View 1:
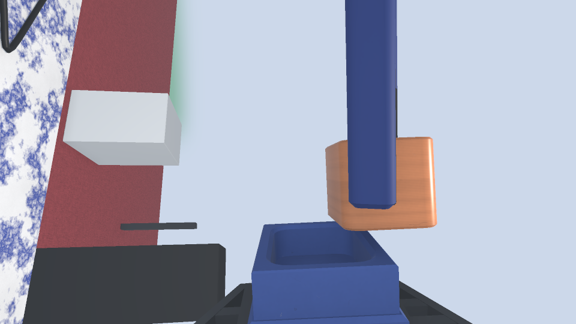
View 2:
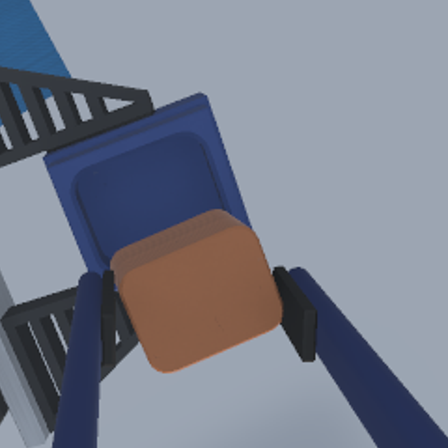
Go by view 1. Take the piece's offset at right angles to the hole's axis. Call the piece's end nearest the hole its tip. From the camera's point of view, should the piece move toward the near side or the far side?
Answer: Toward the near side.

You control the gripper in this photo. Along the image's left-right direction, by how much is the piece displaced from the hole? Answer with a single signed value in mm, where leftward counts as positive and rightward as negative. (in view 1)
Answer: -16.0 mm

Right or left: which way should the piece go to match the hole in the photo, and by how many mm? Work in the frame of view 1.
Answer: Left, 16.0 mm

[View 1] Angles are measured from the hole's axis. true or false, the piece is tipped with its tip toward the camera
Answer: true

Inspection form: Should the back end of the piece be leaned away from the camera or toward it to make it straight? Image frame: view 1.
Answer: The back end should be leaned 6° toward the camera.
